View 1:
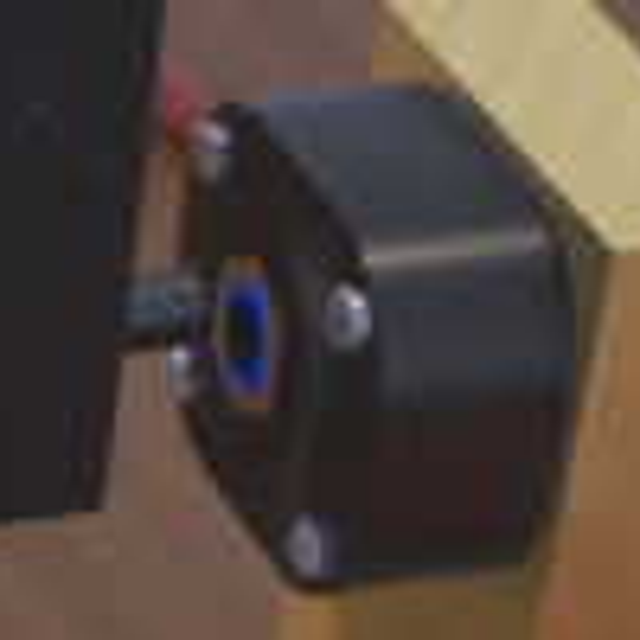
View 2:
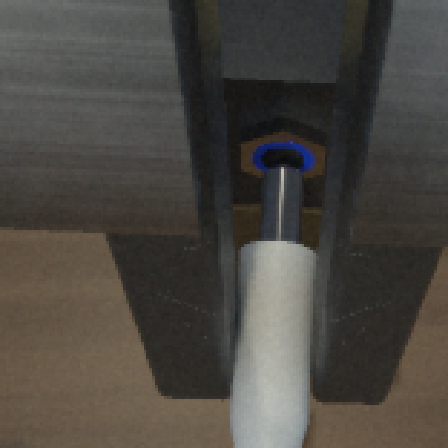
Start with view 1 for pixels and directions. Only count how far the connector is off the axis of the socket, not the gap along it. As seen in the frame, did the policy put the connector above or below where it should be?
Above
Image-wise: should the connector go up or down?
Down
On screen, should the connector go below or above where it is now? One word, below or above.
below
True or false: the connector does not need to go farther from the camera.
False
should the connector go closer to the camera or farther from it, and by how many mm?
farther from the camera, 2 mm
